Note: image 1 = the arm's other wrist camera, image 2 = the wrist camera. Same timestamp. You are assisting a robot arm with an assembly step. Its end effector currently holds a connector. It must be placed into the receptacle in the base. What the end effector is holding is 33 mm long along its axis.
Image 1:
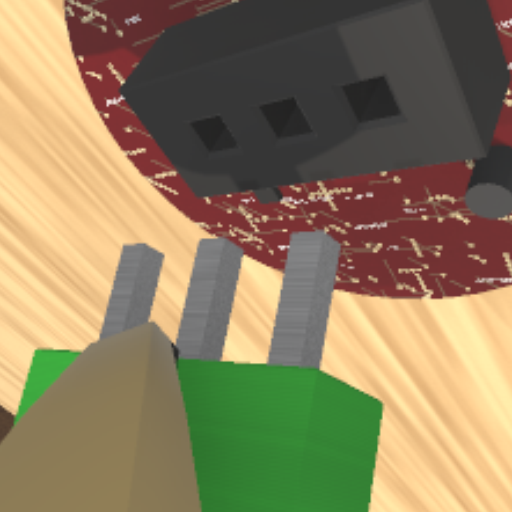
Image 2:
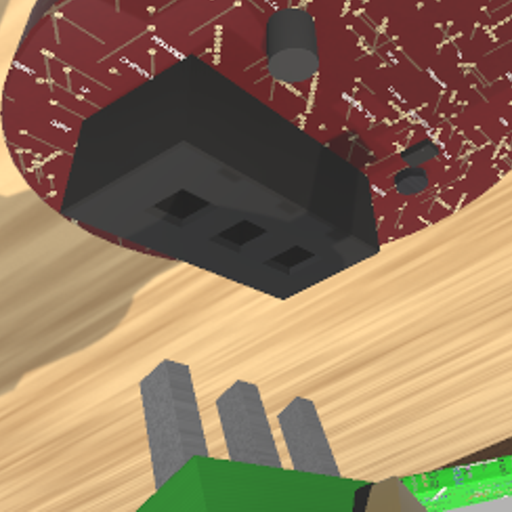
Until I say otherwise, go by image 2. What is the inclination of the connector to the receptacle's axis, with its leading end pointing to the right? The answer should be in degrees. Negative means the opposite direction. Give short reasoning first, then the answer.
Leading end at (236, 392)
10 mm back along its center line: (259, 474)
If it were straight, that would be at (235, 491)
The difference has a component of 24.6 px to the right
At about 9.49 px/mm, that's 24.6 / 9.49 = 2.6 mm
Its rear end leans asin(2.6 / 10) = 15° that way, so its leading end points to the left
Final answer: -15
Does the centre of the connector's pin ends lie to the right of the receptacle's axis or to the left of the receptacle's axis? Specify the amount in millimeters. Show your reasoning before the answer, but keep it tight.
Leading end at (236, 392), receptacle at (242, 237)
Gap along the axis ≈ 21.0 mm
Pushed straight in, it lands at (238, 235)
Its miss has a component of 3.8 px to the left
Scale that way ≈ 7.04 px/mm
Offset = 3.8 / 7.04 = 0.5 mm
Final answer: left, 0.5 mm
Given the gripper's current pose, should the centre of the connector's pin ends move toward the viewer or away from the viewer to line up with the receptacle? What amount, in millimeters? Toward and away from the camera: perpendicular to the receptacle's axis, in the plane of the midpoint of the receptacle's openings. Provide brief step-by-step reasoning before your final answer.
Image 2: leading end at (236, 392), receptacle at (242, 237)
Image 1: leading end at (221, 244), receptacle at (283, 122)
Let g be the gap along the axis, d the offset away from image 2's camera, and s the offset to the right in image 2
s ≈ -0.5 mm
In image 2 it looks 18.1 mm out along the axis: 0.88 g + 0.48 d = 18.1
In image 1 it looks 0.5 mm across the axis (right is positive): -0.99 d + 0.16 s = 0.5
Solving: g = 20.9 mm, d = -0.6 mm
Final answer: away, 0.6 mm
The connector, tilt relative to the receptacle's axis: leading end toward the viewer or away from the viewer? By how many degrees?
away, 14°
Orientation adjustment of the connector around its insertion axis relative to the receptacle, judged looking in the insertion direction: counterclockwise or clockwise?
counterclockwise
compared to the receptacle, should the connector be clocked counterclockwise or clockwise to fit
counterclockwise
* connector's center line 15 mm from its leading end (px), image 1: (192, 378)
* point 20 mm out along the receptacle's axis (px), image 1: (219, 238)
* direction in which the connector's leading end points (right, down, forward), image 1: [0.20, -0.94, 0.27]
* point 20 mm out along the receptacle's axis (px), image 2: (241, 384)
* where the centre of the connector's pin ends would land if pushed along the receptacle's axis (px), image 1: (289, 121)
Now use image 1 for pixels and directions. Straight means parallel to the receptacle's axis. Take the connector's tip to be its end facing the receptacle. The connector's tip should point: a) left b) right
b
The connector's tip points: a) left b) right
a
